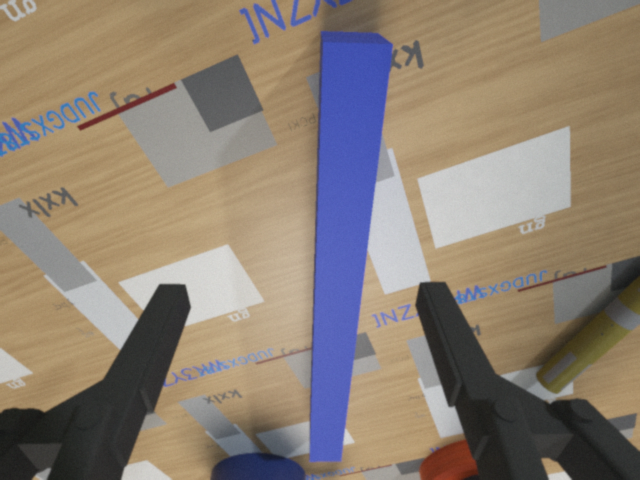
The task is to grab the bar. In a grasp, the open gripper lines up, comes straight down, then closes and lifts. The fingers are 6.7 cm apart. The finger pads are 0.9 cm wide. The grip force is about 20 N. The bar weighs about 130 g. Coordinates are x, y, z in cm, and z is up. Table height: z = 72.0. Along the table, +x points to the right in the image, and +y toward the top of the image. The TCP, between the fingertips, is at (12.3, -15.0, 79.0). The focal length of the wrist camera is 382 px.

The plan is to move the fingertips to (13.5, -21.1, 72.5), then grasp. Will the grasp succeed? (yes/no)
yes
